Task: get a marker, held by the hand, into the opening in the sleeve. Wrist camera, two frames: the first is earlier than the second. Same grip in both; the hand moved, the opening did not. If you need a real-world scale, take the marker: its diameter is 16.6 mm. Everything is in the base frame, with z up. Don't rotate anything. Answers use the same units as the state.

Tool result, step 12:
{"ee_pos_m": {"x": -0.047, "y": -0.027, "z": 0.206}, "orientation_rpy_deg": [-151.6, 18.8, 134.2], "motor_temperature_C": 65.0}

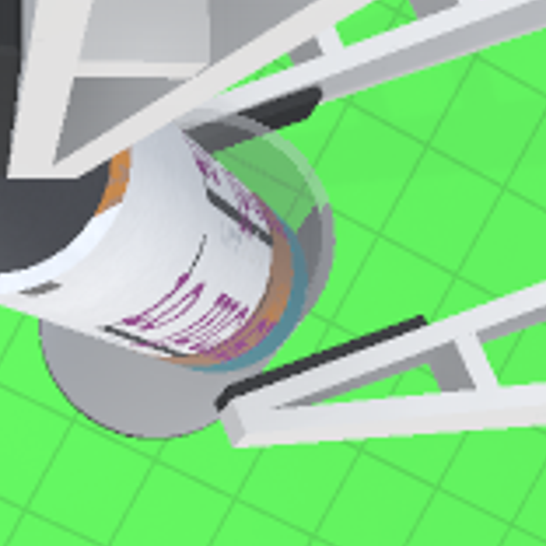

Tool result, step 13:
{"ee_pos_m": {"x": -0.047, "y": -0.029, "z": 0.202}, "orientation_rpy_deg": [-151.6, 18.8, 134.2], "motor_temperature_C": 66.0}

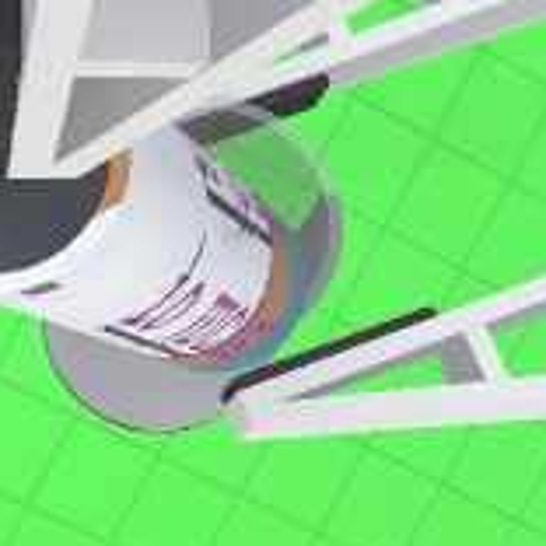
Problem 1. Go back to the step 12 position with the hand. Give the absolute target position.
{"x": -0.047, "y": -0.027, "z": 0.206}
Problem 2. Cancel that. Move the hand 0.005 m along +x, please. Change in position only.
{"x": 0.005, "y": 0.000, "z": 0.000}
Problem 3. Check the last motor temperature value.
66.0 C
